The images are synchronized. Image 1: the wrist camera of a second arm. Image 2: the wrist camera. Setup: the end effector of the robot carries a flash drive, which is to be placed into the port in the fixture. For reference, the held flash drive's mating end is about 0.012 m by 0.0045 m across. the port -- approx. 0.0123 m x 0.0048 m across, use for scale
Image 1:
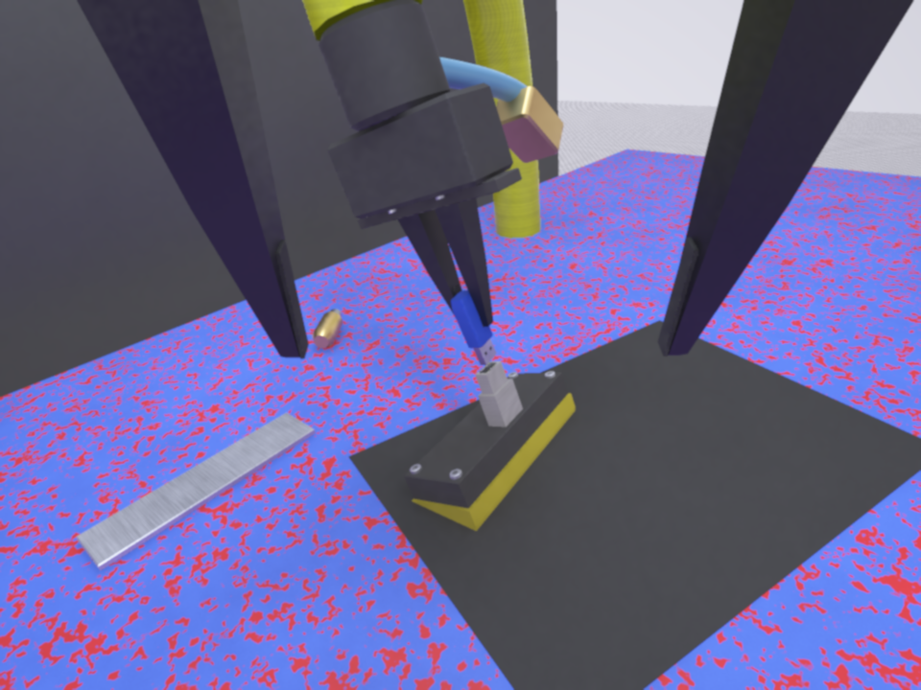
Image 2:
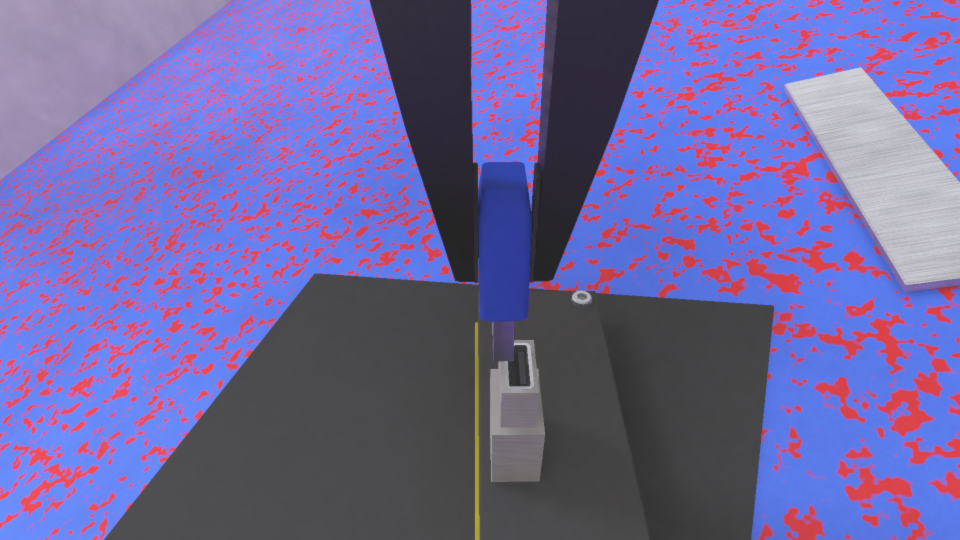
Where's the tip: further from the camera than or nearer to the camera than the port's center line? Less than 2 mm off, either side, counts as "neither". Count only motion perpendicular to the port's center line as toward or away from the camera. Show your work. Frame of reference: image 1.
Image 1: tip at (488, 359), port at (488, 367)
Image 2: tip at (502, 343), port at (518, 365)
Let g be the gap along the axis, d the offset away from image 1's camera, and s the offset to the right in image 1
s ≈ 2.0 mm
In image 1 it looks 4.4 mm out along the axis: 0.93 g + 0.37 d = 4.4
In image 2 it looks 4.6 mm out along the axis: 0.65 g - 0.51 d - 0.56 s = 4.6
Solving: g = 6.1 mm, d = -3.4 mm
Answer: Nearer
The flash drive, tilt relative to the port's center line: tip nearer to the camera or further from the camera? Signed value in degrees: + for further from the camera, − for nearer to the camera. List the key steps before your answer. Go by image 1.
If it were straight, the flash drive would be seen about 69° from end-on
It's seen about 65° from end-on
Its tail end leans 69 - 65 = 4° nearer to the camera, so its tip points further from the camera
Answer: 4
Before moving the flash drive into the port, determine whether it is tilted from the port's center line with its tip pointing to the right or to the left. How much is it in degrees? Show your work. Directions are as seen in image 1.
Tip at (488, 359)
30 mm back along its center line: (469, 313)
If it were straight, that would be at (471, 311)
The difference has a component of 3.1 px to the left
At about 1.82 px/mm, that's 3.1 / 1.82 = 1.7 mm
Its tail end leans asin(1.7 / 30) = 3° that way, so its tip points to the right
Answer: 3 degrees right
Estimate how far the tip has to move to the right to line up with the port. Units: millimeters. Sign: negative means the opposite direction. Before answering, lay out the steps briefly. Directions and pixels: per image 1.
Tip at (488, 359), port at (488, 367)
Gap along the axis ≈ 6.1 mm
Pushed straight in, it lands at (492, 368)
Its miss has a component of 3.4 px to the right
Scale that way ≈ 1.74 px/mm
Offset = 3.4 / 1.74 = 2.0 mm
Answer: -2.0
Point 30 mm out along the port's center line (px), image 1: (471, 321)
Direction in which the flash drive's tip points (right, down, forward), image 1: [0.38, 0.84, 0.39]
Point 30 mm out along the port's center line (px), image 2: (524, 266)
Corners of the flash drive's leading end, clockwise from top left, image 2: (491, 326), (511, 326), (513, 361), (493, 362)
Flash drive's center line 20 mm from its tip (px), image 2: (503, 270)
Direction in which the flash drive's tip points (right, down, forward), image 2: [0.01, 0.82, 0.57]
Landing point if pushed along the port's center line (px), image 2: (501, 361)
